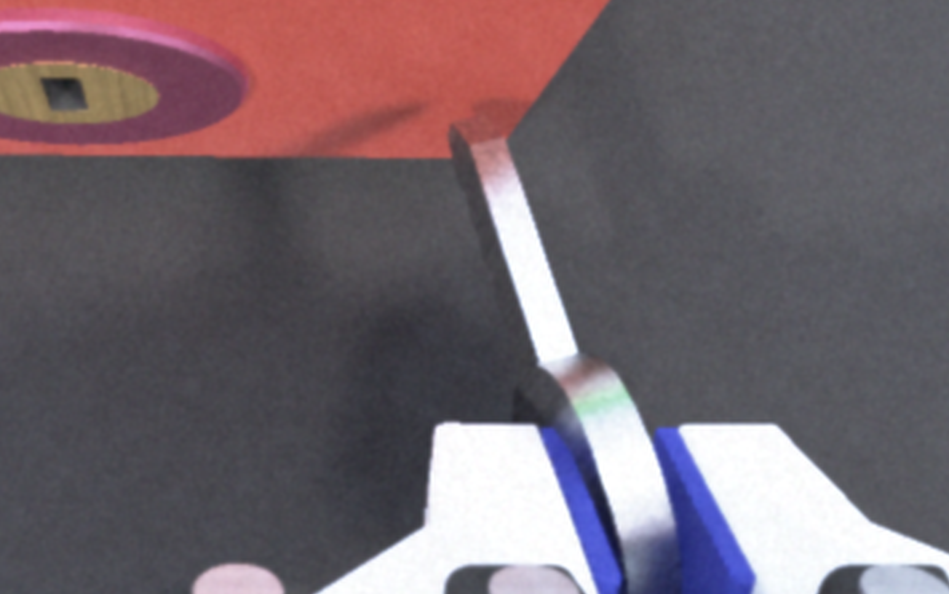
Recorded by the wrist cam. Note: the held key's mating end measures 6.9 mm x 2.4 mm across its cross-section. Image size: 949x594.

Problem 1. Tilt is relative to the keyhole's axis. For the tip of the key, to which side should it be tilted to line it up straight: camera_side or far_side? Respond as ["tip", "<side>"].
["tip", "camera_side"]
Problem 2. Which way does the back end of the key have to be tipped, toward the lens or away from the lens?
Away from the lens
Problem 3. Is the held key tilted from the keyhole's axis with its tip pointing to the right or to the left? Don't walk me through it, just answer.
left
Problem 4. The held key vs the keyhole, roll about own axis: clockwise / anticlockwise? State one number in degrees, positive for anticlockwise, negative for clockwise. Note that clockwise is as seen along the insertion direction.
0.0
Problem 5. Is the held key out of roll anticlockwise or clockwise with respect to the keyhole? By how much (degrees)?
0.0°
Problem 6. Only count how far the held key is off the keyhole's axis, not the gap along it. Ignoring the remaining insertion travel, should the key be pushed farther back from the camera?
No.
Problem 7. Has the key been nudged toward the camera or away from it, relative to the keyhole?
Away from it
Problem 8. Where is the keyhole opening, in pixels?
(65, 94)
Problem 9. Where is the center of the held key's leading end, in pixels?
(465, 124)
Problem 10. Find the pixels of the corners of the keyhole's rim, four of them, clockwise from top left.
(39, 77), (80, 77), (89, 111), (51, 110)
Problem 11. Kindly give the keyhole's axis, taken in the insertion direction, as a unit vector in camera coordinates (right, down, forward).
[0.00, -1.00, 0.04]
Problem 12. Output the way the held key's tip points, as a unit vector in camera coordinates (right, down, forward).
[-0.27, -0.94, 0.19]
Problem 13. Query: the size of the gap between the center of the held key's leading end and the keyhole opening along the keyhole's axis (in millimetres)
1.6 mm
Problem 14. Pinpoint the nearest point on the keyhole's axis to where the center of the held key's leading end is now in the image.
(65, 117)
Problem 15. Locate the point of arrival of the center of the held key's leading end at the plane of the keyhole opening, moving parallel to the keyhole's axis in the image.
(465, 101)
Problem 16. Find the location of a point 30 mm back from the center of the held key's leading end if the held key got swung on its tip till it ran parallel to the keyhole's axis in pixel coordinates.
(468, 553)
